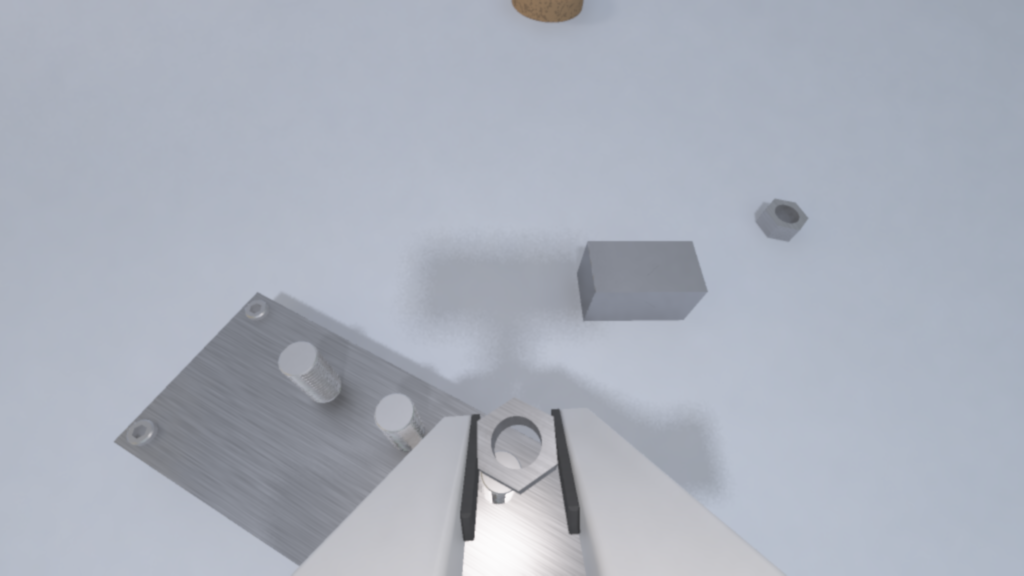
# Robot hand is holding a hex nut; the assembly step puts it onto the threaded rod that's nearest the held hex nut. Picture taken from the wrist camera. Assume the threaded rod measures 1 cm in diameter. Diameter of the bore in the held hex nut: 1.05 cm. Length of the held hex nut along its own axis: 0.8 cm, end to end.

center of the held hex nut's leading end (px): [518, 449]
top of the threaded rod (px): [501, 471]
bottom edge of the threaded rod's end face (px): [501, 494]
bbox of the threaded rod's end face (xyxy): [481, 450, 521, 494]
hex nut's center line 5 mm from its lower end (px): [517, 444]
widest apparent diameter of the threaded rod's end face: 44 px
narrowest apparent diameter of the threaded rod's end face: 41 px
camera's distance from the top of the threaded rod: 11.2 cm
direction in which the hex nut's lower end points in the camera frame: [0.06, 0.49, 0.87]
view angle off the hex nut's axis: 10°
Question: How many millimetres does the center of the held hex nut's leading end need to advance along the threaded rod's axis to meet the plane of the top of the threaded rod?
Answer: Unclear from nearly end-on: about 2 to 14 mm. A look from the side would settle it.
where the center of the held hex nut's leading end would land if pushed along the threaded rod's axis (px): [515, 456]
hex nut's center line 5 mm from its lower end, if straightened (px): [519, 444]
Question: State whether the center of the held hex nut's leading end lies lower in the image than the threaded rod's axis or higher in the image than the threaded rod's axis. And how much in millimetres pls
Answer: higher, 3.5 mm
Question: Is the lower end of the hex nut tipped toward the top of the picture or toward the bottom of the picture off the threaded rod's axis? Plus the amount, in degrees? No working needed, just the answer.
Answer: up, 1°
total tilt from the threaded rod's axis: 7°
